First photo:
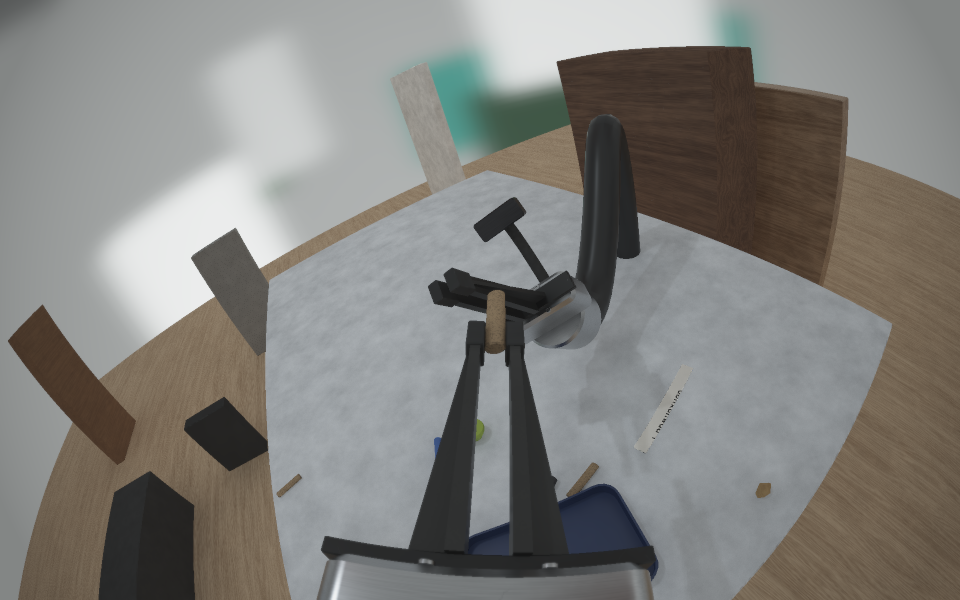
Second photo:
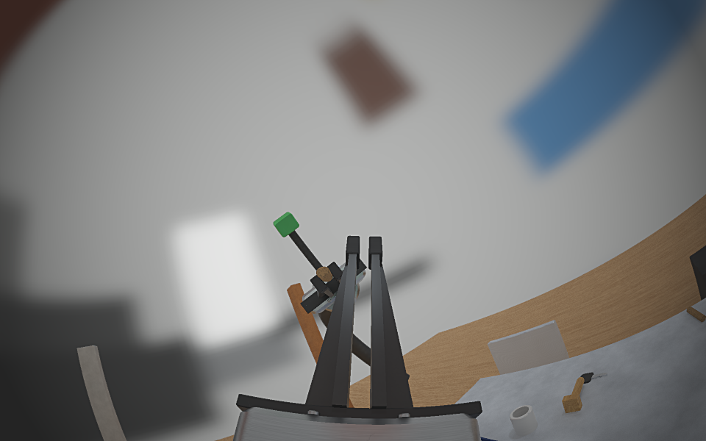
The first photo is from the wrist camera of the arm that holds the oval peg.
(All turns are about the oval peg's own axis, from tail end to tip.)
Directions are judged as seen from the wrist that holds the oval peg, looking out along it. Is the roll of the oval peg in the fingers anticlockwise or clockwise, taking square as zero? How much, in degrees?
16 degrees anticlockwise
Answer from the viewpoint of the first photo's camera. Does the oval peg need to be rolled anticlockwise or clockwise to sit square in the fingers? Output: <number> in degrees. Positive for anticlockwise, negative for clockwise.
-16
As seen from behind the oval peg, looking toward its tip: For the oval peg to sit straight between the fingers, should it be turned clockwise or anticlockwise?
Clockwise
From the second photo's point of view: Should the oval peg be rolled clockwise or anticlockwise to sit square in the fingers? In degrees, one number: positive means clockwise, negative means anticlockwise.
-16
